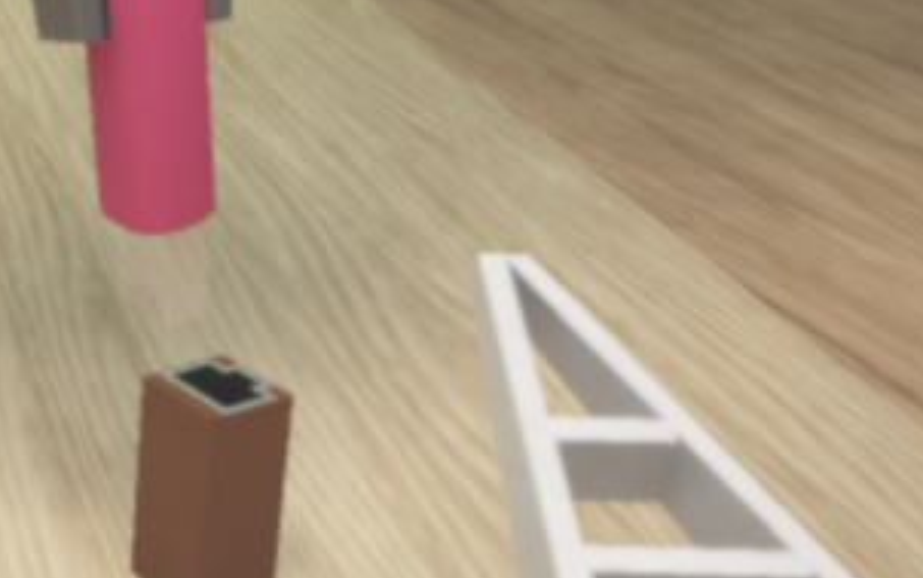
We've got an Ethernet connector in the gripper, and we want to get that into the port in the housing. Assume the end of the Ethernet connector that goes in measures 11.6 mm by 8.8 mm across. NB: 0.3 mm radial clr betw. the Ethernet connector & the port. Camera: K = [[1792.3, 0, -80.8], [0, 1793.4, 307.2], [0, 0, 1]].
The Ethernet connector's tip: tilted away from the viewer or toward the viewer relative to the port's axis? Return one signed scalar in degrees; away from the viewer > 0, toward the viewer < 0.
6

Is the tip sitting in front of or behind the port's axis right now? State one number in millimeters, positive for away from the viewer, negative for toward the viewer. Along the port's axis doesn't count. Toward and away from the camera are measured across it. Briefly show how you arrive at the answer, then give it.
Tip at (164, 305), port at (217, 385)
Gap along the axis ≈ 8.0 mm
Pushed straight in, it lands at (160, 356)
Its miss has a component of 25.1 px away from the viewer
Scale that way ≈ 3.07 px/mm
Offset = 25.1 / 3.07 = 8.2 mm
Answer: 8.2

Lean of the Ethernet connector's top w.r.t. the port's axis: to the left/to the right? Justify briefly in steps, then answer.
Tip at (164, 305)
30 mm back along its center line: (150, 110)
If it were straight, that would be at (178, 102)
The difference has a component of 26.8 px to the left
At about 7.5 px/mm, that's 26.8 / 7.5 = 3.6 mm
Its top leans asin(3.6 / 30) = 7° that way, so its tip points to the right
Answer: Left

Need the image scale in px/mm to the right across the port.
7.3

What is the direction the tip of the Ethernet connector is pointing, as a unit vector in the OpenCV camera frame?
[0.13, 0.87, 0.48]

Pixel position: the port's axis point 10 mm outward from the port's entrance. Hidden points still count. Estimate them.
(223, 320)
